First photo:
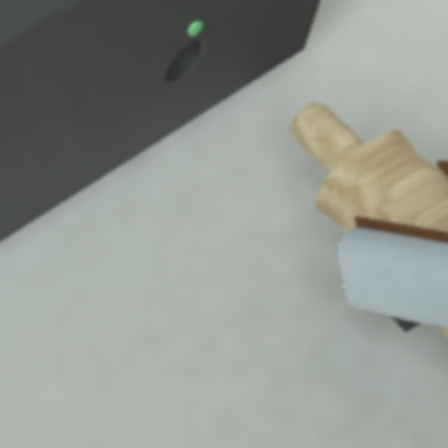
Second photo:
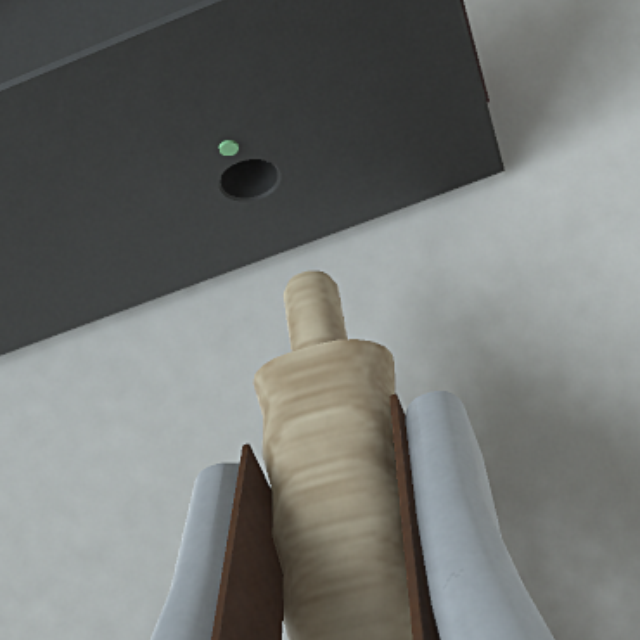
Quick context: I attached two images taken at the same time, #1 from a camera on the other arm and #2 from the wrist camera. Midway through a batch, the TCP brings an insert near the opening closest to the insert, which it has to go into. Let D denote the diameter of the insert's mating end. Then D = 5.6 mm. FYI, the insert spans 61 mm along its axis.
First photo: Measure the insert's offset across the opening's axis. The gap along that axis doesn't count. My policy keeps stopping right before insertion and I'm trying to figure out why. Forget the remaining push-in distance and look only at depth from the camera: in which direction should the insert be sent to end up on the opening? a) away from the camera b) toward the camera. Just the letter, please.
b
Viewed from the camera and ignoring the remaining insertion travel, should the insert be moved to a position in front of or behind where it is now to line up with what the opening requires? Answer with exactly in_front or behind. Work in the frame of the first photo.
in_front
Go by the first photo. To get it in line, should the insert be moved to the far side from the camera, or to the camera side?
To the camera side, 1 mm.
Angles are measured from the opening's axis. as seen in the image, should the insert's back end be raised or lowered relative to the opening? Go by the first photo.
it should be raised.
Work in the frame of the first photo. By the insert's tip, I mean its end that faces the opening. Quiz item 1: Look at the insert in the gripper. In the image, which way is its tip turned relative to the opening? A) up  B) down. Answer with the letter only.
A
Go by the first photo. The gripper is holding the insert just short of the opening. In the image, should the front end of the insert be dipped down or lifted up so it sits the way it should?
down
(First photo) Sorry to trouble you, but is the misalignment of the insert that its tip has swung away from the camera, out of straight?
Yes
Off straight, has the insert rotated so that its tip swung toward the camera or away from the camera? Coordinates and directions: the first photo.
Away from the camera
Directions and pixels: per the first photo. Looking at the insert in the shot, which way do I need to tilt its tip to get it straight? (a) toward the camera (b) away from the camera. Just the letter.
a
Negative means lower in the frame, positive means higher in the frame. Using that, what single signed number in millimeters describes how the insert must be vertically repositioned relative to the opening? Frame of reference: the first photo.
-4 mm
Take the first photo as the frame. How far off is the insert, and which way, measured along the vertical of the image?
4 mm toward the top
